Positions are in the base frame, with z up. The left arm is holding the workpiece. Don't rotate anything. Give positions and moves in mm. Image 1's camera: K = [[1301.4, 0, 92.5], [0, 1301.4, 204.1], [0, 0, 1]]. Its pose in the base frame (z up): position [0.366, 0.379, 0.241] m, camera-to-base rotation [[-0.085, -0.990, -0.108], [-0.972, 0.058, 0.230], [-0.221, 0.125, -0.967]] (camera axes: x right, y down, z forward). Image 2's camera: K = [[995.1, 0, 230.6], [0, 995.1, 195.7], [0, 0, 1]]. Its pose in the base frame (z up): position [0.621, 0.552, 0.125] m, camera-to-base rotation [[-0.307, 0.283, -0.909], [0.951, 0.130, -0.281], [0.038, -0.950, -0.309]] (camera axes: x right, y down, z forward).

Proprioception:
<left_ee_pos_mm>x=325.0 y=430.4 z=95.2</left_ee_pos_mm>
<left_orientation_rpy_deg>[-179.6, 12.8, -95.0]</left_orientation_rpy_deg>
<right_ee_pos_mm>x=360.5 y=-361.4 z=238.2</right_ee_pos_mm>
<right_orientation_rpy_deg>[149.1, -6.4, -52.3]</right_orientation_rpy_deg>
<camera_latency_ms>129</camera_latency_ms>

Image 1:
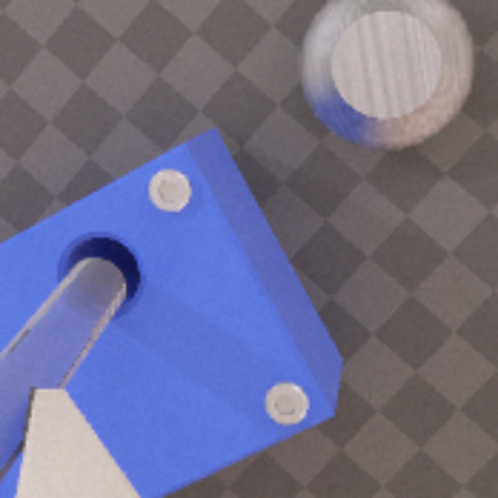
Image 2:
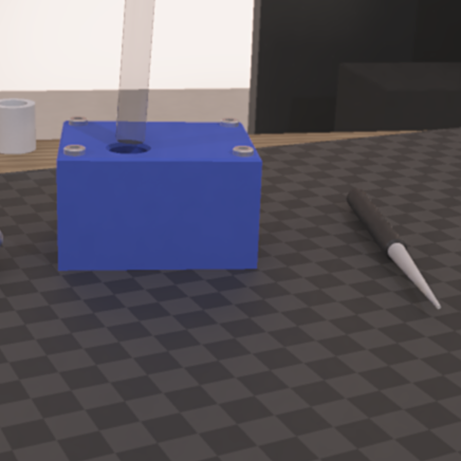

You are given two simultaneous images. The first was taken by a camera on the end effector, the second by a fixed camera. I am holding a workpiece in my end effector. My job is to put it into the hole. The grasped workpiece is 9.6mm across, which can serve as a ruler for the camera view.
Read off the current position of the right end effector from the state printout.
x=360.5 y=-361.4 z=238.2

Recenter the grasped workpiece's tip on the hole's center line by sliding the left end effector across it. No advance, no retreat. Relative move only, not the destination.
x=1.0 y=-0.1 z=0.0
